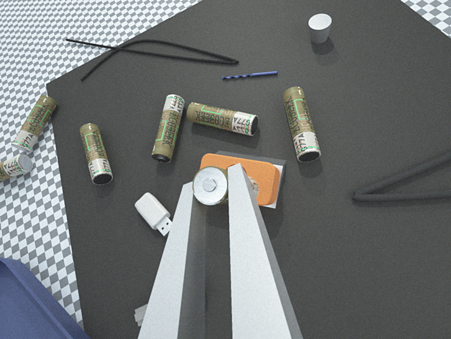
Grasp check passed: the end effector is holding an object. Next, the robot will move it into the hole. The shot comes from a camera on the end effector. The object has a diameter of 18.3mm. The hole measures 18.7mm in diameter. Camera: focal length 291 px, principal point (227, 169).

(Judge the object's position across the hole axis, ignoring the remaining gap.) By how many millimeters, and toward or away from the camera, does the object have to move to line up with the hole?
14.5 mm away from the camera.
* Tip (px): (245, 189)
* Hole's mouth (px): (234, 176)
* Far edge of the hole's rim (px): (223, 174)
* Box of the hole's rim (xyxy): [223, 164, 247, 189]
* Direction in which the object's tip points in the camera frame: [0.31, 0.10, 0.95]
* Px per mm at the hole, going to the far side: 1.3
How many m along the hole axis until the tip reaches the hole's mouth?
Unclear from this far: probably 0.0130 to 0.0350 m. A closer look would settle it.
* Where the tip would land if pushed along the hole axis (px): (251, 190)
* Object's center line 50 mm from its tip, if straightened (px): (220, 186)
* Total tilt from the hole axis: 0 deg
